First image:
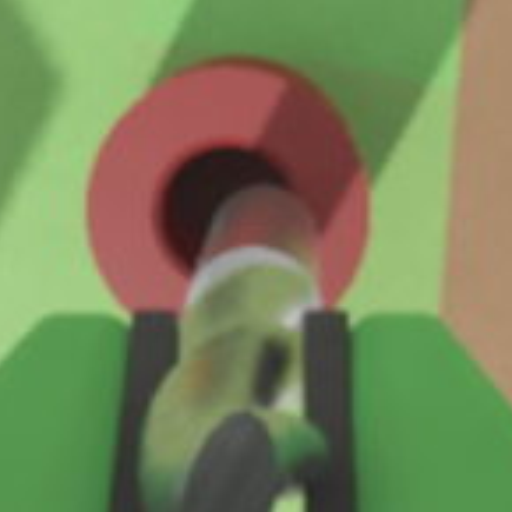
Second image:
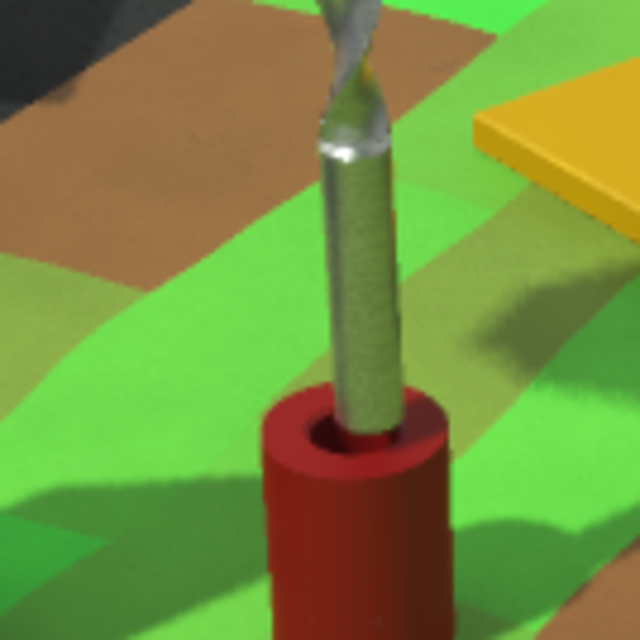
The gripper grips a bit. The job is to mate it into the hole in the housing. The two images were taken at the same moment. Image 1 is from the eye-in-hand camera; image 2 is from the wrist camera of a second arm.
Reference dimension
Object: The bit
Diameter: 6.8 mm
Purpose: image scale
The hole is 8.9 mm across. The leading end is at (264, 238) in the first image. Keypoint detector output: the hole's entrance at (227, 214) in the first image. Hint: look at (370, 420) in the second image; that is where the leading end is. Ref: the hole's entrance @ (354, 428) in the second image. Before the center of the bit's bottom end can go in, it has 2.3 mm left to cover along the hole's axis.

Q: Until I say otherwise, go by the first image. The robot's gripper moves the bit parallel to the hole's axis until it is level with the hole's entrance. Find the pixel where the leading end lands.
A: (264, 234)

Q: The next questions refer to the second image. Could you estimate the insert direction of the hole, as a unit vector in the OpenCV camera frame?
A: [-0.03, 0.85, 0.52]

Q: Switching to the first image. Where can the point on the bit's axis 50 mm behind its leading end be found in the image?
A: (243, 390)

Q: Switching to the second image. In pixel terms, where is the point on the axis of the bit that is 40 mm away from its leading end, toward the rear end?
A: (350, 52)

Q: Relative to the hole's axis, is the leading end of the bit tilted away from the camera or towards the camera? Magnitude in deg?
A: 0 deg

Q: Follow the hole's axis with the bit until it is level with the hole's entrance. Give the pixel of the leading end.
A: (371, 439)

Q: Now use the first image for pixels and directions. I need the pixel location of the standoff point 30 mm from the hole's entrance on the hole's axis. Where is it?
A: (209, 275)

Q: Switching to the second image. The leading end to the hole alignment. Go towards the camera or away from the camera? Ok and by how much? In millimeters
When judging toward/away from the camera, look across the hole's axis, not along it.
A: Away, 2.3 mm

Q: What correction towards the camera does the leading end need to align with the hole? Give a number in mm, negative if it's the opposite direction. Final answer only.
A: -2.3

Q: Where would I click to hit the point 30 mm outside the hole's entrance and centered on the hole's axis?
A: (341, 159)

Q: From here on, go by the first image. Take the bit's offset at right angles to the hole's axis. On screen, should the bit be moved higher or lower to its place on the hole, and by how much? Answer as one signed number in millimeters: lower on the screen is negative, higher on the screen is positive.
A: +1.3 mm

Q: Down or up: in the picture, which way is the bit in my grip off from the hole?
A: down
